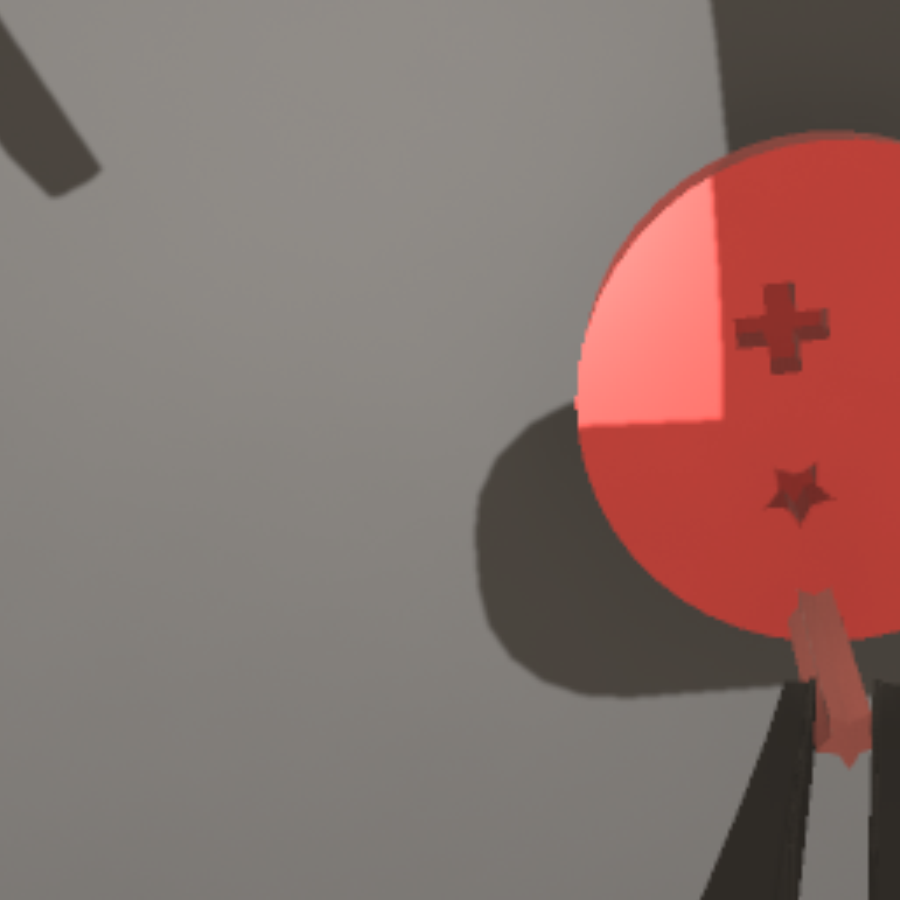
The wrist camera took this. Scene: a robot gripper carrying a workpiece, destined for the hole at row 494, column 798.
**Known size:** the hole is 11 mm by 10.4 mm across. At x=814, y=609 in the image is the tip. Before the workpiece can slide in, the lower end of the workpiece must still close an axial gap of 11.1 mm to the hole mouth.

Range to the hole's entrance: 20.1 cm
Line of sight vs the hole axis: 23 deg
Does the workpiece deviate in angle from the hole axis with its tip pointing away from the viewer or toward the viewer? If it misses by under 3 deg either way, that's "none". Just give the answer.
none
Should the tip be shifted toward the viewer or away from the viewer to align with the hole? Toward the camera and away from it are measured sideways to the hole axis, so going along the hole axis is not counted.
Toward
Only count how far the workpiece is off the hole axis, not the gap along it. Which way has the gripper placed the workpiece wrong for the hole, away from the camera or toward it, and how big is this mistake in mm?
Away from the camera, 15.2 mm.
